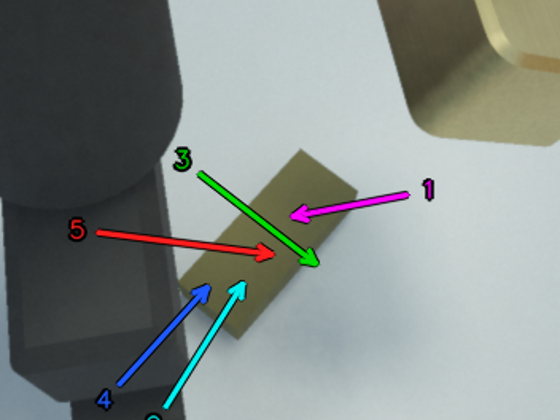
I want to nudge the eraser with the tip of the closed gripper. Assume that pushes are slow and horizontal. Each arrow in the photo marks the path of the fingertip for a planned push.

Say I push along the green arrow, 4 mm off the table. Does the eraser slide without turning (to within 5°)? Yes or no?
No
